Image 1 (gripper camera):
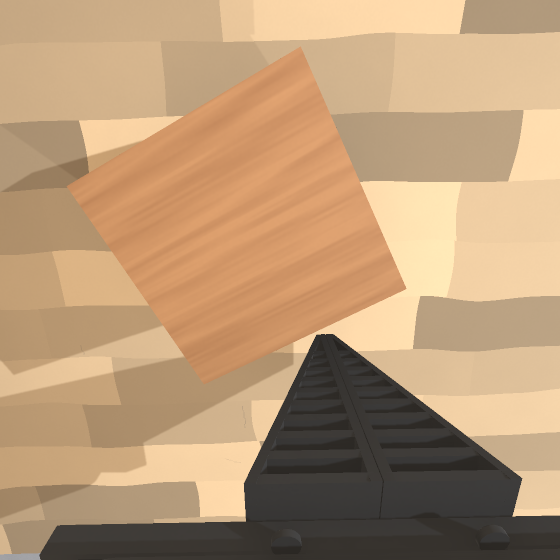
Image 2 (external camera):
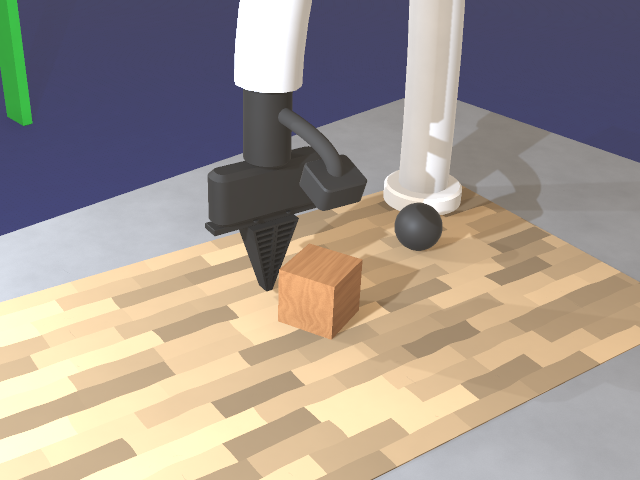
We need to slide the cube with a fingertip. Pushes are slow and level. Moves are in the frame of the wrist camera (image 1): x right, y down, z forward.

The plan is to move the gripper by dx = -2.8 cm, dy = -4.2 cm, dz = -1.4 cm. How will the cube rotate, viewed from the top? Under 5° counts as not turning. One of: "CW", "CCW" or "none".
CW

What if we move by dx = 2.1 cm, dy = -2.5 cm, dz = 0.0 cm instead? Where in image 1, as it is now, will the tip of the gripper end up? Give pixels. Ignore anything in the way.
(378, 285)

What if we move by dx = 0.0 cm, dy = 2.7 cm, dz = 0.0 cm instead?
(324, 419)
